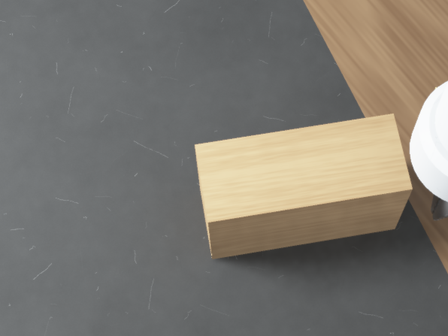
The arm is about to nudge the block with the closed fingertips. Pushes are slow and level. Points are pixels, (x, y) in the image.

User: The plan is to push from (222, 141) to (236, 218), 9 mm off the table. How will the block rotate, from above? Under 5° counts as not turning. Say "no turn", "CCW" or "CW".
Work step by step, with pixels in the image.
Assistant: In the image, it goes mostly down.
The center of mass is at (299, 188). Projected to the push's height, it's at (297, 203).
The push's line passes left of the center of mass.
Pushing down, left of the center of mass, turns it counterclockwise.
Answer: CCW
